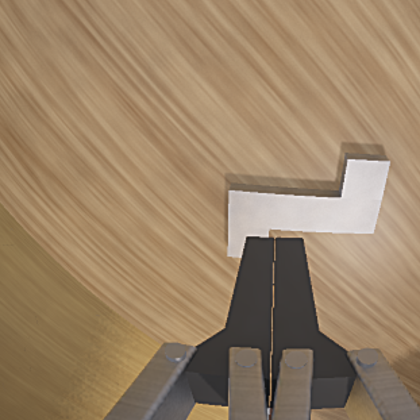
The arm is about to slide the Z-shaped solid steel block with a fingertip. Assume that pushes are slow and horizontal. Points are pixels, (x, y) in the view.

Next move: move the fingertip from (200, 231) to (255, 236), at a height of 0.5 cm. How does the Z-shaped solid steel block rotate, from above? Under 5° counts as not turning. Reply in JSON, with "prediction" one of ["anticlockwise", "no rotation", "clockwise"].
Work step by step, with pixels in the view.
In the view, it goes mostly right.
The center of mass is at (304, 210).
The push's line passes below the center of mass.
Pushing right, below the center of mass, turns it counterclockwise.
Answer: {"prediction": "anticlockwise"}
